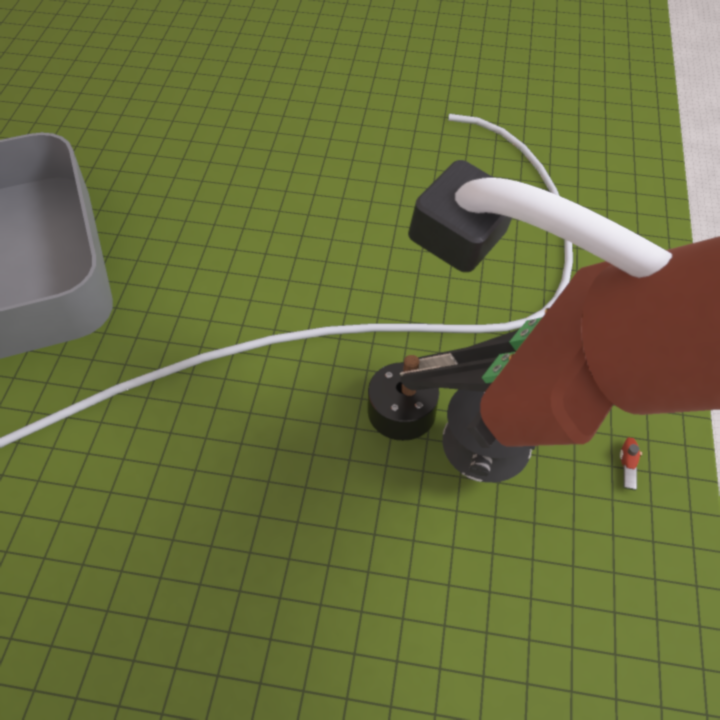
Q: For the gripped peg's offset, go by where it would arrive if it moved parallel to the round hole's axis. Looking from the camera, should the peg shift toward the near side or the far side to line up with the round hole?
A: Far side
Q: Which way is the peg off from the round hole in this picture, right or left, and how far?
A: Right, 3.5 mm
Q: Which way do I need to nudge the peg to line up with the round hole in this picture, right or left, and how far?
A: Left, 3.5 mm
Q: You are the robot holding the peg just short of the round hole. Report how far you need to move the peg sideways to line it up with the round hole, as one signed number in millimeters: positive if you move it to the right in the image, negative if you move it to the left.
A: -3.5 mm
